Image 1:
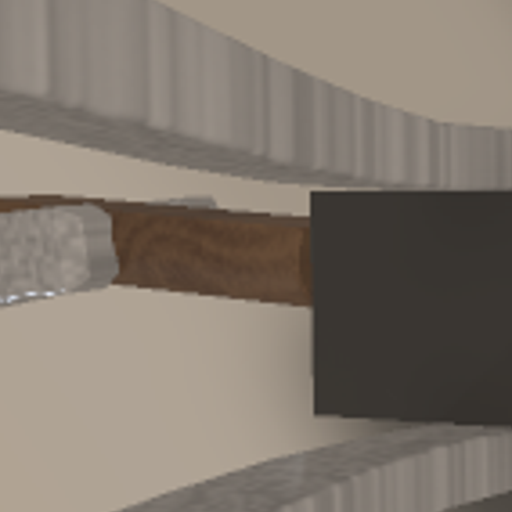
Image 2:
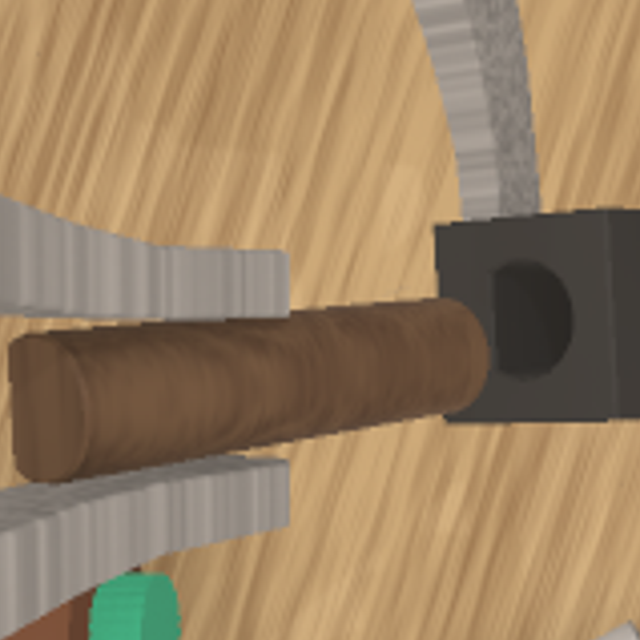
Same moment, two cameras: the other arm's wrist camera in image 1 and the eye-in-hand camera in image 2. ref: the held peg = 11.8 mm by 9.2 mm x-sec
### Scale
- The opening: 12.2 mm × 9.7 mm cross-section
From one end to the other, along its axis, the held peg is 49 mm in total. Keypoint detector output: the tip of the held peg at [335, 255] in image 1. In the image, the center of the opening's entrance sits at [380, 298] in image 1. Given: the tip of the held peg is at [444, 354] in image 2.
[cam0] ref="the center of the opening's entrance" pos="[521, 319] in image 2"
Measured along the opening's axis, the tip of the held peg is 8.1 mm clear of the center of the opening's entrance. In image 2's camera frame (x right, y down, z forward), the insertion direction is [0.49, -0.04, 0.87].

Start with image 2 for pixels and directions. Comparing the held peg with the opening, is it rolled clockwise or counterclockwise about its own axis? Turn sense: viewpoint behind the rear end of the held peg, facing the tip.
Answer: clockwise
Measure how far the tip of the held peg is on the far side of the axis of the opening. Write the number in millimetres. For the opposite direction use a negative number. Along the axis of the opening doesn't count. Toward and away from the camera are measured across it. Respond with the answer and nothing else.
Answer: 4.2
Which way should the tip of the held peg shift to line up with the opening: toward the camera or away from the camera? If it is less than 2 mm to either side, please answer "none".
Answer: toward
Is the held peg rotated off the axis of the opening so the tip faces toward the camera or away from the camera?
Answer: toward
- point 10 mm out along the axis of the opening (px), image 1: [301, 295]
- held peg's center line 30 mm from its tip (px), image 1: [130, 235]
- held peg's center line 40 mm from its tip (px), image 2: [130, 397]
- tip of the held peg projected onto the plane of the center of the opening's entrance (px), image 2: [489, 351]
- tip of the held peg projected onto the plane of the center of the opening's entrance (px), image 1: [398, 256]
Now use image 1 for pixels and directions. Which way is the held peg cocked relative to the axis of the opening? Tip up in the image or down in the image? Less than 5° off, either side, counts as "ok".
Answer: ok
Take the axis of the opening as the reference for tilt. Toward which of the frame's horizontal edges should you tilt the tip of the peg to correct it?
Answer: Toward the top edge
